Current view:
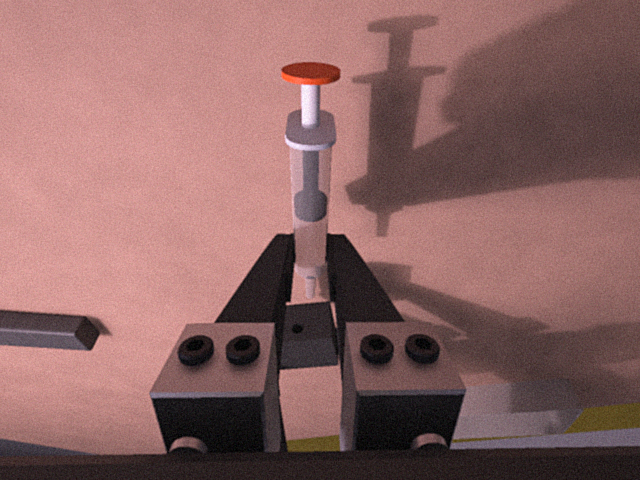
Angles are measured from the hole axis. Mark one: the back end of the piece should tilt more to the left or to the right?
left

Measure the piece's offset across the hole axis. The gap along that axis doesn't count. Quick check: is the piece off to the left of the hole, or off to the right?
It's off to the right.

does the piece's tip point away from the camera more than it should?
no

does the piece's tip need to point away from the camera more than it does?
yes

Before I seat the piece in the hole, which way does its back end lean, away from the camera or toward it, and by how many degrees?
Away from the camera, by 3.1 degrees.

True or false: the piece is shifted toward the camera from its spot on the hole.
False

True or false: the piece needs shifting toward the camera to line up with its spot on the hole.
True
